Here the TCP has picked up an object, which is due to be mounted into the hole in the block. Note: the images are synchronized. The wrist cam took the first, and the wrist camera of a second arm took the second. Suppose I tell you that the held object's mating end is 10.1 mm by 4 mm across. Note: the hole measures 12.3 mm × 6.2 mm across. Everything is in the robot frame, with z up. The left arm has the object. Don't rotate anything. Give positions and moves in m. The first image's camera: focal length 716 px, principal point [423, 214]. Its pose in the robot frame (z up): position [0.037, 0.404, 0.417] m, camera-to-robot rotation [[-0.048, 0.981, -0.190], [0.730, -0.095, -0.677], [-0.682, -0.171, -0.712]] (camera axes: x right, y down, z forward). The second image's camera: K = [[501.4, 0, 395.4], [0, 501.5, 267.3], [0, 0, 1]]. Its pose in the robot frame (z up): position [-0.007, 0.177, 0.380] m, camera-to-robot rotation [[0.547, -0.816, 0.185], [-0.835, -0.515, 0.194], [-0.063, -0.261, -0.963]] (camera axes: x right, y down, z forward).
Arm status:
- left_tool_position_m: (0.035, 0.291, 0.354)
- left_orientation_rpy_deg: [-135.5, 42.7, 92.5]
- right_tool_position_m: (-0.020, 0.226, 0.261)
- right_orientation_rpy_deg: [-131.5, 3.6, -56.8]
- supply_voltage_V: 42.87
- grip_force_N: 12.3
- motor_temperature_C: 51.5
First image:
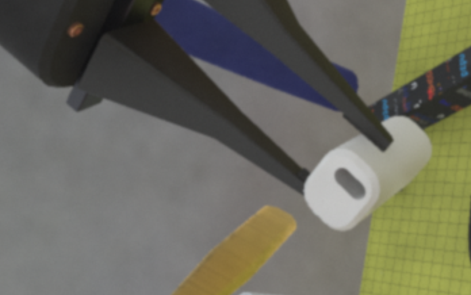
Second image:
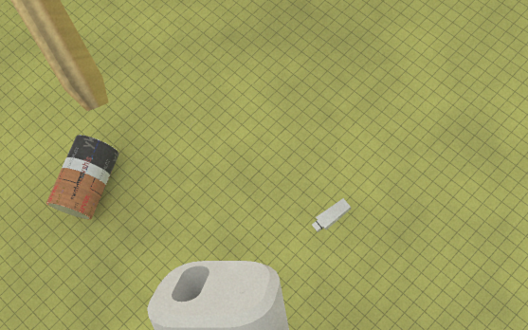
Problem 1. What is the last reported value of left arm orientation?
[-135.5, 42.7, 92.5]
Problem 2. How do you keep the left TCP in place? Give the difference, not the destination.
(0.000, 0.000, 0.000)
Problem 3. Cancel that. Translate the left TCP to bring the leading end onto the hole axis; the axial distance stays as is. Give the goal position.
(0.039, 0.288, 0.353)
